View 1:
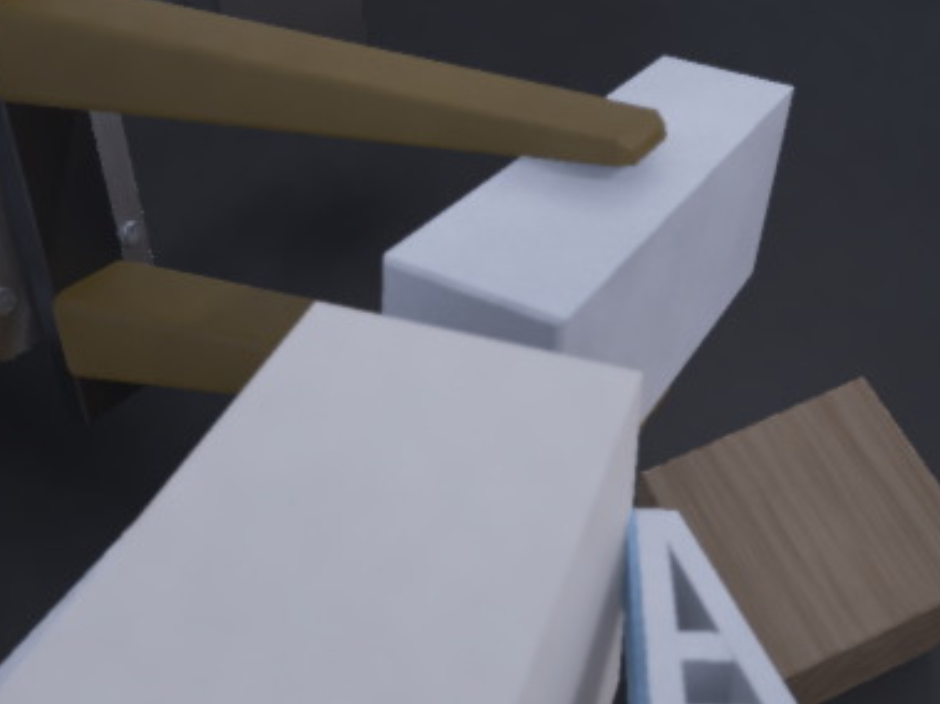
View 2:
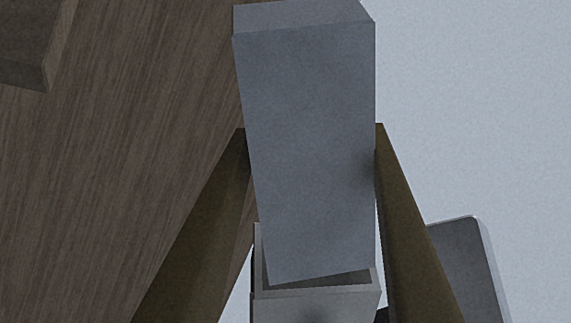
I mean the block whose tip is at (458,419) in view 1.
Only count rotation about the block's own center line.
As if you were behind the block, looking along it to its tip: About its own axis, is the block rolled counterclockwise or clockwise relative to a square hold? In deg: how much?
10° counterclockwise
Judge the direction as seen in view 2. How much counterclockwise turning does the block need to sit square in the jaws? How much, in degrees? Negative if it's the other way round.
-10
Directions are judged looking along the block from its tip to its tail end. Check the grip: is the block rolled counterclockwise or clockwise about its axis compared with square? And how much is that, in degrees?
10° clockwise
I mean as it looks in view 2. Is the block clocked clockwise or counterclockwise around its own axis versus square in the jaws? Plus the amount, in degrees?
10° counterclockwise
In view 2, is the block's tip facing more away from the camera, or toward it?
away
